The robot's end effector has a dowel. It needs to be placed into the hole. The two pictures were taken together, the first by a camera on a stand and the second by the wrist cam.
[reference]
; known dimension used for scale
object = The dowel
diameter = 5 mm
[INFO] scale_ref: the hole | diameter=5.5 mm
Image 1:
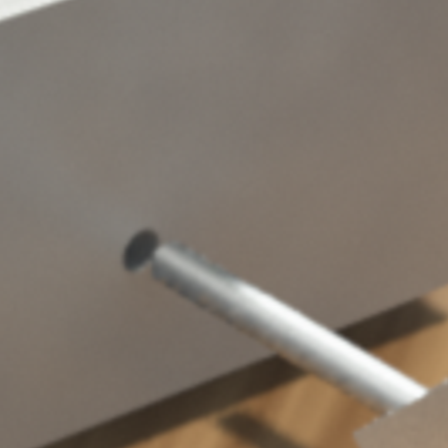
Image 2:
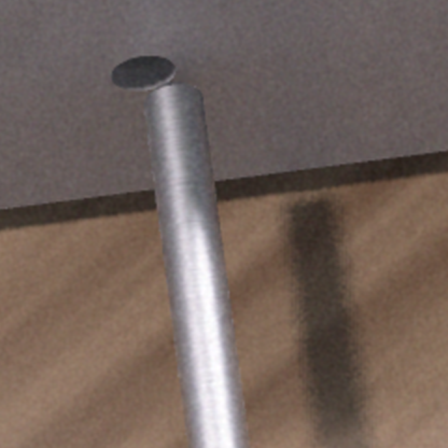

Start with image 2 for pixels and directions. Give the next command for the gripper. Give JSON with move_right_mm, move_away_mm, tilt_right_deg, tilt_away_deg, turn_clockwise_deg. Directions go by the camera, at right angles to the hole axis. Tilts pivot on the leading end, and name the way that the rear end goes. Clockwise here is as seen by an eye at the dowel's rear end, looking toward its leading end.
{"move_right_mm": -2.2, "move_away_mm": -1.2, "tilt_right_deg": 0, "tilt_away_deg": 0, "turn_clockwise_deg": 0}
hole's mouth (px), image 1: (141, 250)
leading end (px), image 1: (163, 258)
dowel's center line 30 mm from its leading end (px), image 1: (349, 369)
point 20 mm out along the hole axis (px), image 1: (261, 323)
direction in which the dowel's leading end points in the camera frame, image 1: [-0.56, -0.45, 0.70]
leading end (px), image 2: (172, 92)
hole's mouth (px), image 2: (143, 73)
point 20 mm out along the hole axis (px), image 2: (171, 300)
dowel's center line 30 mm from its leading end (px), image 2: (217, 436)
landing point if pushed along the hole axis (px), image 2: (170, 77)
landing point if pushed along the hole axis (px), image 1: (155, 253)
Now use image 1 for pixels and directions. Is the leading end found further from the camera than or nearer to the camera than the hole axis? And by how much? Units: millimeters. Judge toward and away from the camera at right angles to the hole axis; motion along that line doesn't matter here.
further, 2 mm
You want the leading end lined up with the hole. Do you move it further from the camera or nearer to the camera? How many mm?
nearer, 2 mm
